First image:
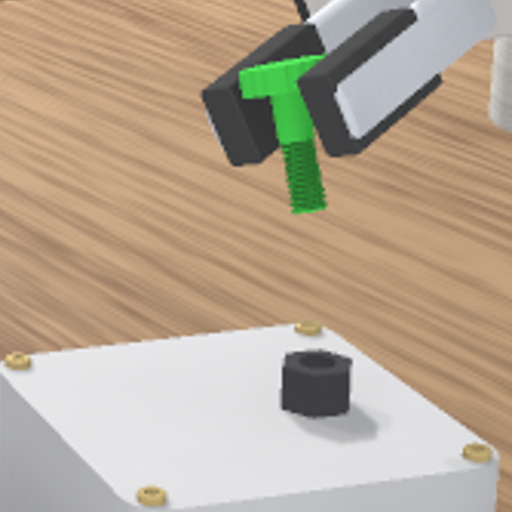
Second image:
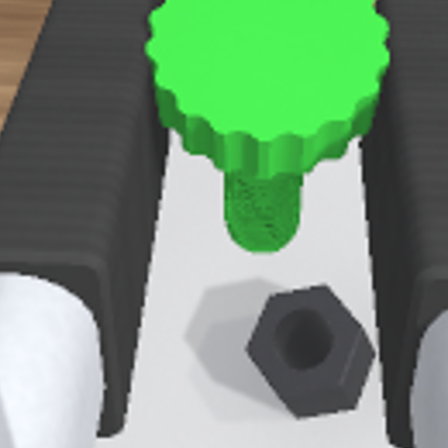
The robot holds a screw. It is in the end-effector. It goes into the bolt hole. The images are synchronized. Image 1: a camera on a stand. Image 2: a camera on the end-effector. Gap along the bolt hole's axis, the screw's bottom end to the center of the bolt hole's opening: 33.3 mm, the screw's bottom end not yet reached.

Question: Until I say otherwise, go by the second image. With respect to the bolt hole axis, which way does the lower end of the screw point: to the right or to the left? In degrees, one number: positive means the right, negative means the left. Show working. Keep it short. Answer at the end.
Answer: Lower end at [262, 221]
30 mm back along its center line: [267, 49]
If it were straight, that would be at [162, 56]
The difference has a component of 102.5 px to the right
At about 11.99 px/mm, that's 102.5 / 11.99 = 8.5 mm
Its top leans asin(8.5 / 30) = 16° that way, so its lower end points to the left
So: -16

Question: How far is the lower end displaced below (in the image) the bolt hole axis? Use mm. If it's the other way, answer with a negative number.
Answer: -0.5
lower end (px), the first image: [309, 210]
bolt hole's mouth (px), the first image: [317, 361]
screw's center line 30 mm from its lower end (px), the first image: [284, 70]
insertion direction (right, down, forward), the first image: [0.01, 0.95, 0.31]
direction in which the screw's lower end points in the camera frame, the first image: [0.19, 0.98, 0.09]
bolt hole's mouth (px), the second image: [302, 338]
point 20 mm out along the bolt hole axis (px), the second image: [262, 279]
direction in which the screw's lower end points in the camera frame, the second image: [0.00, 0.61, 0.79]
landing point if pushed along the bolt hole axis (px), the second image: [329, 332]
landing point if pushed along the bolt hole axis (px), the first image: [302, 357]
